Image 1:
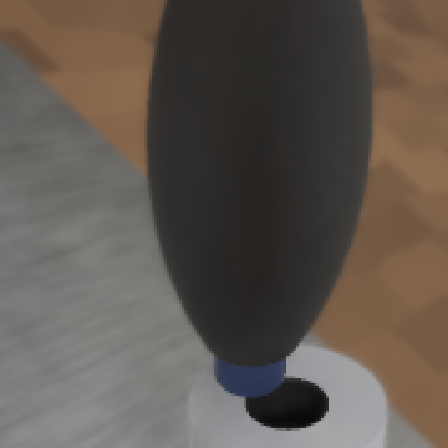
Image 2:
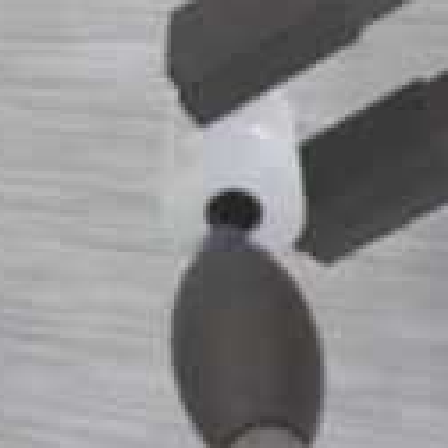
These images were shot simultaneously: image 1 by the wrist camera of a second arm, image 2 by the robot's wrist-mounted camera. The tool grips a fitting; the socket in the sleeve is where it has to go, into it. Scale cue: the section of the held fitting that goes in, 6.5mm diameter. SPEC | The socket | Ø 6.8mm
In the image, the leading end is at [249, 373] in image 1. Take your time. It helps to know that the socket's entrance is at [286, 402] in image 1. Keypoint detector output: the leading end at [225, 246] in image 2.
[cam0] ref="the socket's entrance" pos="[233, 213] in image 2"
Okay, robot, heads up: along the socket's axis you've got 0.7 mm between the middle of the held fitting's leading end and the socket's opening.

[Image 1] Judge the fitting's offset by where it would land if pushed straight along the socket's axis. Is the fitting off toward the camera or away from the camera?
away from the camera
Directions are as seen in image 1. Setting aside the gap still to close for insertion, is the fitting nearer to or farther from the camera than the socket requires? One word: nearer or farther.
farther
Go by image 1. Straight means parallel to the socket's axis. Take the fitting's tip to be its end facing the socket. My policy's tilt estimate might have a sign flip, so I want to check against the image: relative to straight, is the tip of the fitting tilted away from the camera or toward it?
The tip is tilted away from the camera.
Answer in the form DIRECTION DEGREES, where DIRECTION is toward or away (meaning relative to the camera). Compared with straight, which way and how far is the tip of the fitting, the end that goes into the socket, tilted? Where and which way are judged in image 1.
away 6
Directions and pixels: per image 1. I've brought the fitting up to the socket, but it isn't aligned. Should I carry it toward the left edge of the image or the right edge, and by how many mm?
The right edge, 3.4 mm
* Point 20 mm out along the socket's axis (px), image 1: [293, 203]
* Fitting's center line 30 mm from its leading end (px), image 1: [260, 72]
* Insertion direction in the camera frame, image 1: [0.07, 0.75, 0.66]
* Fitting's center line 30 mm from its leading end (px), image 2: [252, 386]
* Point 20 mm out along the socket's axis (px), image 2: [238, 310]
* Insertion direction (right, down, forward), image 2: [0.09, -0.50, 0.86]
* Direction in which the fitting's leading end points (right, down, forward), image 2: [0.01, -0.43, 0.90]
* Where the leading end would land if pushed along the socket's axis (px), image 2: [225, 242]
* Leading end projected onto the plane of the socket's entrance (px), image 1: [249, 380]
